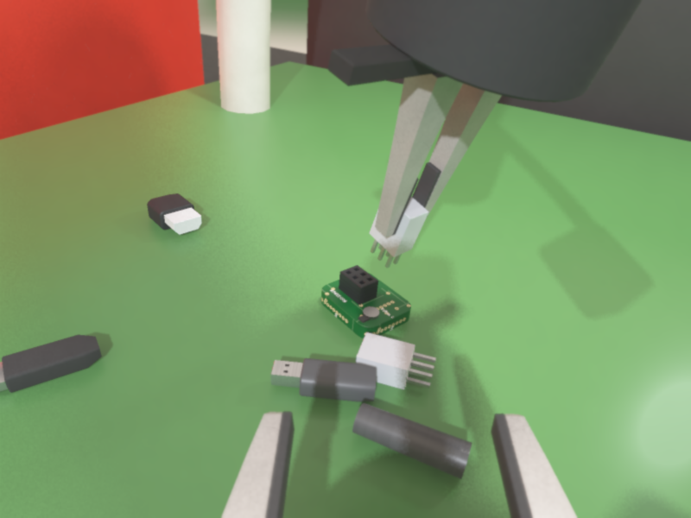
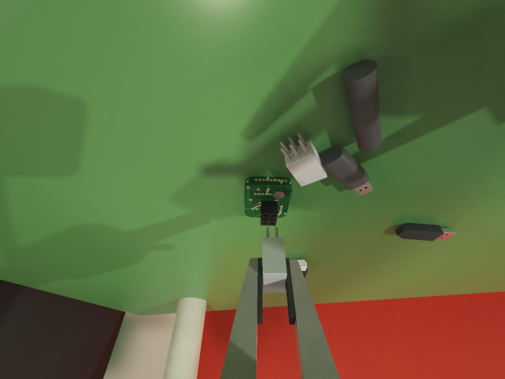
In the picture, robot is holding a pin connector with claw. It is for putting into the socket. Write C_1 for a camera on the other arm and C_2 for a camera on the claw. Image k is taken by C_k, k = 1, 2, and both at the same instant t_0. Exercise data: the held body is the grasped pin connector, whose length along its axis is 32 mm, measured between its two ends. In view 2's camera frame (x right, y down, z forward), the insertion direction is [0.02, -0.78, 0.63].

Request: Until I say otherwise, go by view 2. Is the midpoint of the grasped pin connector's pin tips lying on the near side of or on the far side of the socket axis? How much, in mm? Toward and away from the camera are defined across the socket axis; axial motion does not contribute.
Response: 15 mm to the near side
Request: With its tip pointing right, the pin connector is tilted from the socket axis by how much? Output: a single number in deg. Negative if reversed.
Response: -0.5
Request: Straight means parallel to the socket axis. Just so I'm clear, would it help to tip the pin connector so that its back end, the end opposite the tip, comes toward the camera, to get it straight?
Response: No
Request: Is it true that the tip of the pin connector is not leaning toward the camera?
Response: Yes
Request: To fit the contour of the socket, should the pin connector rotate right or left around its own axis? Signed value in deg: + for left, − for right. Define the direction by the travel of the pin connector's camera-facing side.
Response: -2.9
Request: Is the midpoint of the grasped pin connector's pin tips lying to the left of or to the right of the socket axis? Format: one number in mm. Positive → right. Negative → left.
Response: 2
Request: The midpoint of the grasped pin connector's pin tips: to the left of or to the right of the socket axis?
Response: Right
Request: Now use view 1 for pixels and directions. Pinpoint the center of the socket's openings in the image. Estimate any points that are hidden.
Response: (359, 275)
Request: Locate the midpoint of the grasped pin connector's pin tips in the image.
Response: (383, 257)
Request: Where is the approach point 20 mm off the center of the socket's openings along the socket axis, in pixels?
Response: (362, 240)
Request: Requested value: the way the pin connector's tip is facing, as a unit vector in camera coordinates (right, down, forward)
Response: [-0.24, 0.70, 0.68]
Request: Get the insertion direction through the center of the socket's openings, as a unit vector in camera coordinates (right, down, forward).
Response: [-0.07, 0.84, 0.54]
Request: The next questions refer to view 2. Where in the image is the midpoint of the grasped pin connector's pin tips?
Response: (271, 234)
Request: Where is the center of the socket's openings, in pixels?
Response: (268, 220)
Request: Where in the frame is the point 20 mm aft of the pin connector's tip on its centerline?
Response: (273, 262)
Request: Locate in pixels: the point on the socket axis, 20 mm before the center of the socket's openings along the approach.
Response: (269, 247)
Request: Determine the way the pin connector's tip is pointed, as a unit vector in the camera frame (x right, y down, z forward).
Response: [0.03, -0.59, 0.81]
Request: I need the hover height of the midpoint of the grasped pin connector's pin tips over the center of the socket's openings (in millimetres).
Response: 19
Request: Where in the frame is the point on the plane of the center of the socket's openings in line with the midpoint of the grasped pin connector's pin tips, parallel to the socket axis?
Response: (270, 207)
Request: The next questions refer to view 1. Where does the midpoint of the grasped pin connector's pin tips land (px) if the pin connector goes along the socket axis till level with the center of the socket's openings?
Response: (379, 290)
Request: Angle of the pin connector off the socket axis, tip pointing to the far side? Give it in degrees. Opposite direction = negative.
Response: 10.1
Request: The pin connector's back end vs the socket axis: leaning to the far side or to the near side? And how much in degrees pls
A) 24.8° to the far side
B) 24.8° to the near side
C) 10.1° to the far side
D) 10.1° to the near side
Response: D
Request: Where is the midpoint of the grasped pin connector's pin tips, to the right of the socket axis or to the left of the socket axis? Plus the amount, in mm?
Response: 10 mm right
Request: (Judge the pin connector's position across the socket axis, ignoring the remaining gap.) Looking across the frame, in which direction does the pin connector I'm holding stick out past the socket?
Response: To the right.
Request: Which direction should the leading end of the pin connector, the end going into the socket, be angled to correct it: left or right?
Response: right
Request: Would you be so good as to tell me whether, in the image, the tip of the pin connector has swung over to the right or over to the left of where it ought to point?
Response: It has swung 11.0° over to the left.
